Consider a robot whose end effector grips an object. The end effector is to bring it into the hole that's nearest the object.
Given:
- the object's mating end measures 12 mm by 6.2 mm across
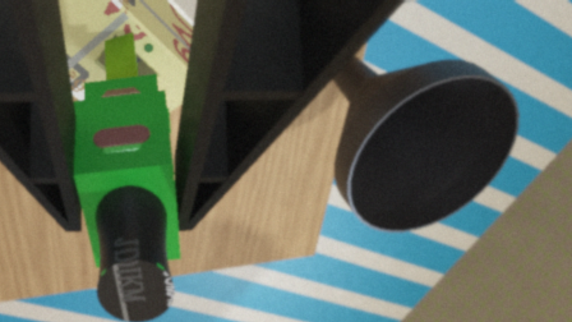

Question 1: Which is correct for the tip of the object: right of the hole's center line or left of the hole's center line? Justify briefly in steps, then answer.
Tip at (121, 57), hole at (125, 66)
Gap along the axis ≈ 0.7 mm
Pushed straight in, it lands at (121, 55)
Its miss has a component of 3.3 px left
Scale that way ≈ 4.58 px/mm
Offset = 3.3 / 4.58 = 0.7 mm
=> left

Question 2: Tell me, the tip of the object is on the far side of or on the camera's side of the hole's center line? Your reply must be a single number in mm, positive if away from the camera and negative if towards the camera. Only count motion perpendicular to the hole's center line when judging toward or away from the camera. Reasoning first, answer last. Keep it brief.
Tip at (121, 57), hole at (125, 66)
Gap along the axis ≈ 0.7 mm
Pushed straight in, it lands at (121, 55)
Its miss has a component of 11.5 px towards the camera
Scale that way ≈ 3.93 px/mm
Offset = 11.5 / 3.93 = 2.9 mm
=> -2.9

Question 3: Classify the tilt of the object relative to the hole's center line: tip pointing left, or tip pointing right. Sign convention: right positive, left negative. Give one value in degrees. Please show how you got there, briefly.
Tip at (121, 57)
50 mm back along its center line: (132, 233)
If it were straight, that would be at (125, 235)
The difference has a component of 7.2 px right
At about 5.64 px/mm, that's 7.2 / 5.64 = 1.3 mm
Its rear end leans asin(1.3 / 50) = 1° that way, so its tip points left
=> -1

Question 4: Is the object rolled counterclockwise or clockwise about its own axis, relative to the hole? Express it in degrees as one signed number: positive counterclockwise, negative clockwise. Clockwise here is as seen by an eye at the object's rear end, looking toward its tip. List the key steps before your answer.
Across its tip, its midline runs from (108, 59) to (135, 55)
Matched to the hole, that would run from (112, 65) to (131, 48)
So it's rolled about 37° clockwise
=> -37

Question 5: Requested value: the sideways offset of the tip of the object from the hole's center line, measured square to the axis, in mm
3.0
